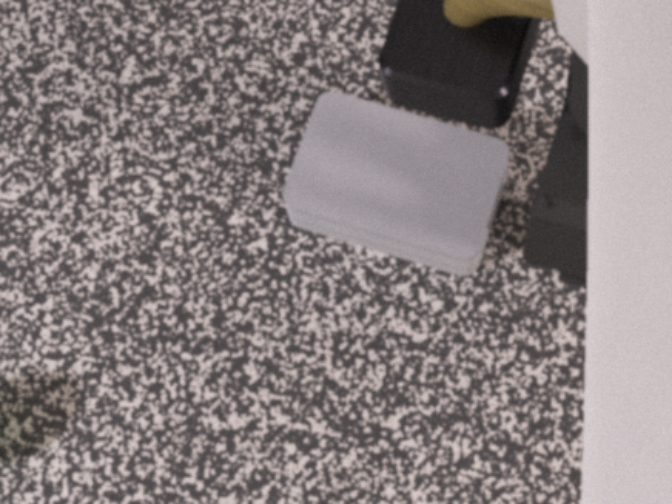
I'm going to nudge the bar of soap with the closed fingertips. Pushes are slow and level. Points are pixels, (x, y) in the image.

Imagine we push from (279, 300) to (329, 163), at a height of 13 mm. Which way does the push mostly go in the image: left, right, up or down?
up

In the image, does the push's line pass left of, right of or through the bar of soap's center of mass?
Left of it

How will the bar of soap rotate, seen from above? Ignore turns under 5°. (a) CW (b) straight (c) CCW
a
